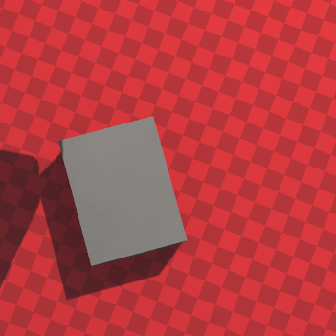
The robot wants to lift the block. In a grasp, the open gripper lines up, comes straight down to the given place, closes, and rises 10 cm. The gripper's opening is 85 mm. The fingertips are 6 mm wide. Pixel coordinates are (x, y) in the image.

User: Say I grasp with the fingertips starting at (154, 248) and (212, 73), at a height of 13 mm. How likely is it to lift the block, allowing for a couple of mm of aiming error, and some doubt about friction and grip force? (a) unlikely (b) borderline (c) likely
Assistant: a
